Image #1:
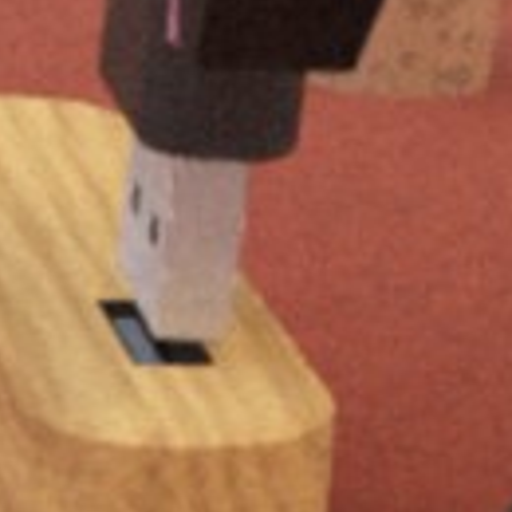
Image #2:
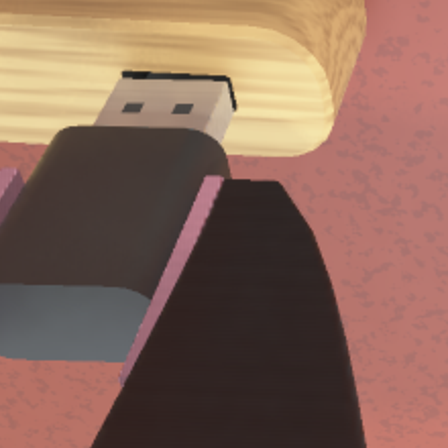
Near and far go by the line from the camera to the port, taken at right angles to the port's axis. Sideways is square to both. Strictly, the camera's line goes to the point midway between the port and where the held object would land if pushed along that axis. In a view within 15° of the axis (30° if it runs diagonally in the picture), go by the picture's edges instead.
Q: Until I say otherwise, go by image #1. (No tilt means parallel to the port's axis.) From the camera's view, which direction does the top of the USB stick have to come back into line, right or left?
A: Left
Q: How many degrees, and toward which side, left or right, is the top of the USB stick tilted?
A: 3 degrees, right
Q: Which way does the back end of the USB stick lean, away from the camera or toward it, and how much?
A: Toward the camera, 2 degrees.
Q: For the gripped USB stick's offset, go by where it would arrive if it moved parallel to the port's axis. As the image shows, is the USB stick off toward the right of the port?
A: Yes
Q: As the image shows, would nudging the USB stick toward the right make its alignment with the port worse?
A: Yes
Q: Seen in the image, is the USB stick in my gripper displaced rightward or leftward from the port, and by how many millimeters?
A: Rightward, 0.9 mm
